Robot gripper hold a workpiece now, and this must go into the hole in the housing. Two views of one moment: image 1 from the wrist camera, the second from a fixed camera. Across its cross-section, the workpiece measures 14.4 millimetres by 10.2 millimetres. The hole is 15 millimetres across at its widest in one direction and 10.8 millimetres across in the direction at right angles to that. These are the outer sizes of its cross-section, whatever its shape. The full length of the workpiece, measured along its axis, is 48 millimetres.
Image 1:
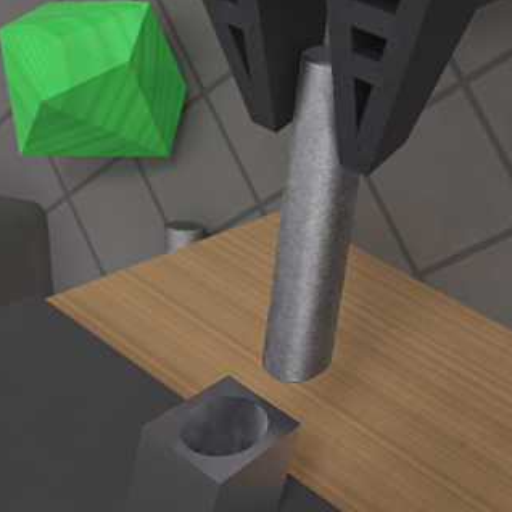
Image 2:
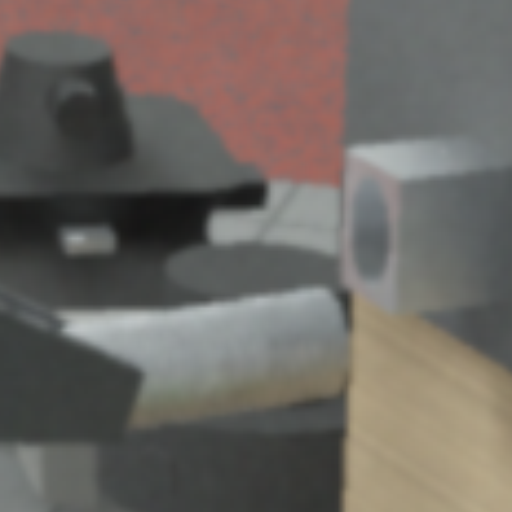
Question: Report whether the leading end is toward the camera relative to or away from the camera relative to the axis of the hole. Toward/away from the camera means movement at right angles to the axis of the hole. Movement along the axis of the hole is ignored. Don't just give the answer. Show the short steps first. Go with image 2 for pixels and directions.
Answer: Image 2: leading end at (328, 342), hole at (370, 232)
Image 1: leading end at (297, 359), hole at (224, 424)
Let g be the gap along the axis, d the offset away from image 2's camera, and s the offset downward in image 2
s ≈ 13.7 mm
In image 2 it looks 7.3 mm out along the axis: 0.88 g + 0.48 d - 0.01 s = 7.3
In image 1 it looks 8.4 mm across the axis (right is positive): 0.98 d + 0.19 s = 8.4
Solving: g = 5.2 mm, d = 5.9 mm
=> Away

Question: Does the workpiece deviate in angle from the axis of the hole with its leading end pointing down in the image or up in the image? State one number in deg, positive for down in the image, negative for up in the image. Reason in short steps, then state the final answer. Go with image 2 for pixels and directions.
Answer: Leading end at (328, 342)
20 mm back along its center line: (204, 362)
If it were straight, that would be at (195, 360)
The difference has a component of 2.9 px down in the image
At about 7.72 px/mm, that's 2.9 / 7.72 = 0.4 mm
Its rear end leans asin(0.4 / 20) = 1° that way, so its leading end points up in the image
=> -1

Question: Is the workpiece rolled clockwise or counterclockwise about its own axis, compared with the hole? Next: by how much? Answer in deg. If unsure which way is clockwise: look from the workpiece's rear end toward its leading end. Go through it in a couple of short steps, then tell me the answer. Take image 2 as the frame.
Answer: Across its leading end, its midline runs from (325, 292) to (332, 392)
Matched to the hole, that would run from (331, 294) to (325, 390)
So it's rolled about 13° counterclockwise
=> Counterclockwise, 13°

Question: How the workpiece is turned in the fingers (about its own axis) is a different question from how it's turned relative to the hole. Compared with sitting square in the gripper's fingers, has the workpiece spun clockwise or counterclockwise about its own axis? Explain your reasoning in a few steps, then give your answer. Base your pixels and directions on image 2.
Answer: Across its leading end, its midline runs from (325, 292) to (332, 392)
Square in the fingers, that would run from (331, 294) to (325, 390)
So it's rolled about 13° counterclockwise
=> Counterclockwise

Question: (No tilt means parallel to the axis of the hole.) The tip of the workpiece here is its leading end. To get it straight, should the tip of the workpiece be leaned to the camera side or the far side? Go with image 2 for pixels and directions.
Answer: Lean it 7° to the camera side.

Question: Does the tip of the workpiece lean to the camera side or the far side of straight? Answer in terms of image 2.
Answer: It leans to the far side, by 7°.

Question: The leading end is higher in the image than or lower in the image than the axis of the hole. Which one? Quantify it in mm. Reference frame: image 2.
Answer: Lower, 13.7 mm

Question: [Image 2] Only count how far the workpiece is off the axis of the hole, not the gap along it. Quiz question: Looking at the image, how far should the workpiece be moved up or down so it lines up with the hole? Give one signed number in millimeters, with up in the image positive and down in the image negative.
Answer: +13.7 mm
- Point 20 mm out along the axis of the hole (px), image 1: (254, 305)
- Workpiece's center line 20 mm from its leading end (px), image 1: (314, 241)
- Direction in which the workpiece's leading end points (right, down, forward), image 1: [-0.14, 0.95, 0.28]
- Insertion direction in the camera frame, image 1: [-0.24, 0.92, 0.32]
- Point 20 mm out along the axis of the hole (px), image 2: (236, 248)
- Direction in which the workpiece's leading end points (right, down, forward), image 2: [0.78, -0.24, 0.58]
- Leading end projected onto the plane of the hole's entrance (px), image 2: (362, 337)
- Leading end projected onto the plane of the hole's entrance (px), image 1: (289, 386)
